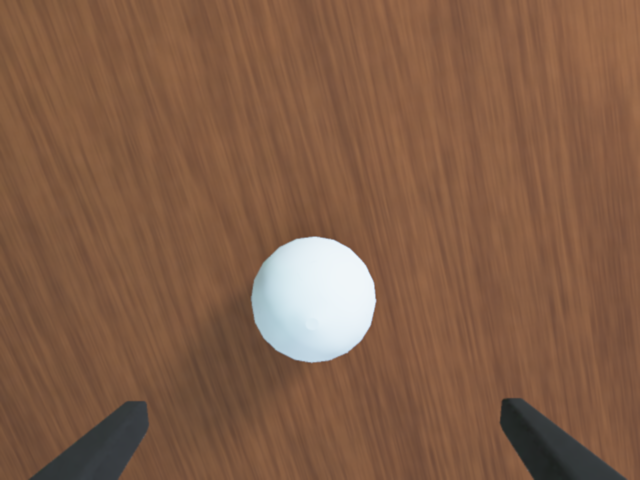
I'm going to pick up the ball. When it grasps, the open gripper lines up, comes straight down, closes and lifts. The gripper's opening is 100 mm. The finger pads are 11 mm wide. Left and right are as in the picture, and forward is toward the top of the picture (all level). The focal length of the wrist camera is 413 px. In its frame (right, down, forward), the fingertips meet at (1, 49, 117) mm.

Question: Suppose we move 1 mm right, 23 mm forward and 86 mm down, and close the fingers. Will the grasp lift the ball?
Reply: No

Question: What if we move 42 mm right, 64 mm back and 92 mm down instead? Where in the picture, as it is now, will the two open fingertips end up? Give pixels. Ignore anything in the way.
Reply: (306, 412) and (494, 411)

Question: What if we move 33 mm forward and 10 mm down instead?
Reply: (151, 293) and (497, 290)

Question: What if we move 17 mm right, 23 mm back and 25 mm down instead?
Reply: (229, 427) and (512, 425)

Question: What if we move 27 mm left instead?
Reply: (52, 414) and (404, 411)

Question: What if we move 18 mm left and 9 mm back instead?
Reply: (88, 440) and (435, 438)

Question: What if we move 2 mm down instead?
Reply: (150, 410) and (498, 408)

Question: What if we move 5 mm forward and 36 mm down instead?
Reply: (186, 341) and (460, 339)

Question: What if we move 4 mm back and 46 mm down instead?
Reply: (196, 350) and (450, 348)
